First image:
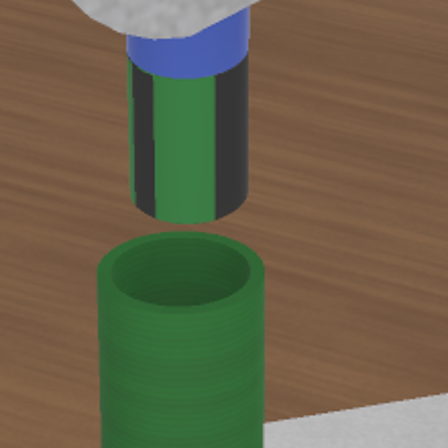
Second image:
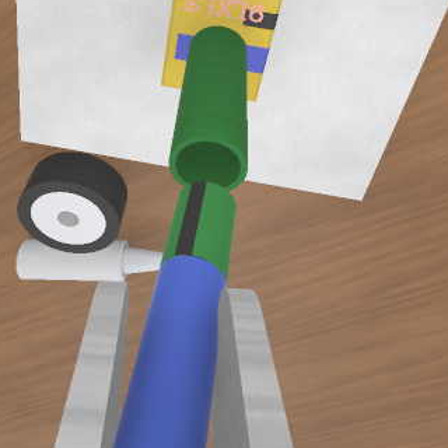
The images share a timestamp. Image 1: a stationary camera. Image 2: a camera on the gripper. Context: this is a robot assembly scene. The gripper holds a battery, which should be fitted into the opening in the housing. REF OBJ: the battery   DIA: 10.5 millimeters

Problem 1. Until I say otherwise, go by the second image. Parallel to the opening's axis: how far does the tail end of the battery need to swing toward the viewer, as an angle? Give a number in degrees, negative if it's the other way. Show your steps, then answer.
Tip at (207, 202)
30 mm back along its center line: (171, 386)
If it were straight, that would be at (191, 395)
The difference has a component of 4.2 px toward the viewer
At about 4.1 px/mm, that's 4.2 / 4.1 = 1.0 mm
Its tail end leans asin(1.0 / 30) = 2° that way, so its tip points away from the viewer
So: -2
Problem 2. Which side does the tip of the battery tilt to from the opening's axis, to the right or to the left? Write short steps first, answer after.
Tip at (207, 202)
30 mm back along its center line: (171, 386)
If it were straight, that would be at (191, 395)
The difference has a component of 21.0 px to the left
At about 7.98 px/mm, that's 21.0 / 7.98 = 2.6 mm
Its tail end leans asin(2.6 / 30) = 5° that way, so its tip points to the right
So: right
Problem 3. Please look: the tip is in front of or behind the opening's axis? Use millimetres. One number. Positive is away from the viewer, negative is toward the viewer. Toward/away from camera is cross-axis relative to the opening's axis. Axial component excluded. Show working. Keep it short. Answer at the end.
The second image: tip at (207, 202), opening at (207, 166)
The first image: tip at (188, 194), opening at (180, 271)
Let g be the gap along the axis, d the offset away from the second image's camera, and s the offset to the right in the second image
s ≈ 0.4 mm
In the second image it looks 6.1 mm out along the axis: 0.72 g + 0.7 d = 6.1
In the first image it looks 0.8 mm across the axis (right is positive): 0.93 d - 0.37 s = 0.8
Solving: g = 7.5 mm, d = 1.0 mm
So: 1.0
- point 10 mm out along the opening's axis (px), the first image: (179, 173)
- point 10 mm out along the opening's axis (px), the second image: (204, 209)
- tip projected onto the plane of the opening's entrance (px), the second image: (209, 170)
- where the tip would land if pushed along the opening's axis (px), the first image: (189, 267)
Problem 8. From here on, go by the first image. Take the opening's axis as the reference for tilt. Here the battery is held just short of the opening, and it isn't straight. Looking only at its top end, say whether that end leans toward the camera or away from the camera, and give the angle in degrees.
Toward the camera, 5°
